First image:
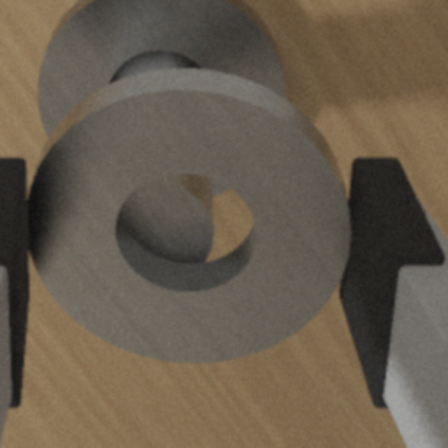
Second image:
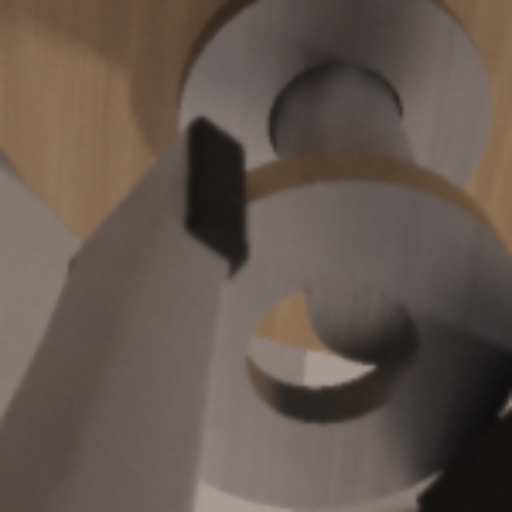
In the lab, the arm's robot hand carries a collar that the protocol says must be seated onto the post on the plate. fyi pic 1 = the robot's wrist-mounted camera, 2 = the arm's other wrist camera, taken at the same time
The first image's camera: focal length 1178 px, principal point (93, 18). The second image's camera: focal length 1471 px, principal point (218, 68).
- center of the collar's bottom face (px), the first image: (187, 207)
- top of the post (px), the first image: (152, 234)
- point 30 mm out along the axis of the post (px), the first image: (142, 403)
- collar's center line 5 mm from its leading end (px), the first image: (185, 231)
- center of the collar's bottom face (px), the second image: (323, 319)
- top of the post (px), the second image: (385, 302)
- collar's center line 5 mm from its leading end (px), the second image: (332, 351)
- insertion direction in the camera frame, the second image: [-0.06, -0.44, 0.90]
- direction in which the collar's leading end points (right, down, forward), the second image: [-0.10, -0.44, 0.89]
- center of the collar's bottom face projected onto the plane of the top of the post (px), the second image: (322, 313)
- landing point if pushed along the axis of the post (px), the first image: (187, 203)
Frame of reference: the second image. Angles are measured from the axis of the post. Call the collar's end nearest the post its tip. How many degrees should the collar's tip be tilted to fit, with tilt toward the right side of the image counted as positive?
2°
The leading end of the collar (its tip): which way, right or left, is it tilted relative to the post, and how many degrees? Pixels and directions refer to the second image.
Left, 2°
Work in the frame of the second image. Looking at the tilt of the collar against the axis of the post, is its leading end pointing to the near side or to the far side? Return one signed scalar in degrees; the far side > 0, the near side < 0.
-1
